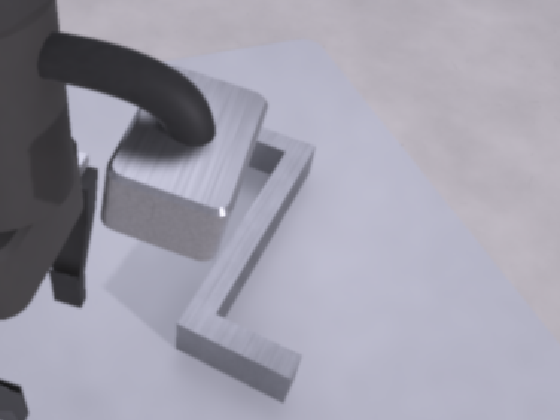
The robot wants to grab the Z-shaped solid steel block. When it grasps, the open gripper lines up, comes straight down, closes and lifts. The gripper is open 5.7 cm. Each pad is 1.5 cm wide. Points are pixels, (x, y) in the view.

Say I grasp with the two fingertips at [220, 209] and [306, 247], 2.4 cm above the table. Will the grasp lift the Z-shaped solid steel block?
Yes.
